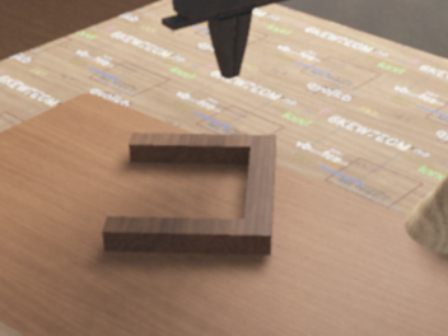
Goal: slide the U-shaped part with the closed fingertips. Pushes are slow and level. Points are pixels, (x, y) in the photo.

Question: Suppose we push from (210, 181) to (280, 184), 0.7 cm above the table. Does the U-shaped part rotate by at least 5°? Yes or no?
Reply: Yes
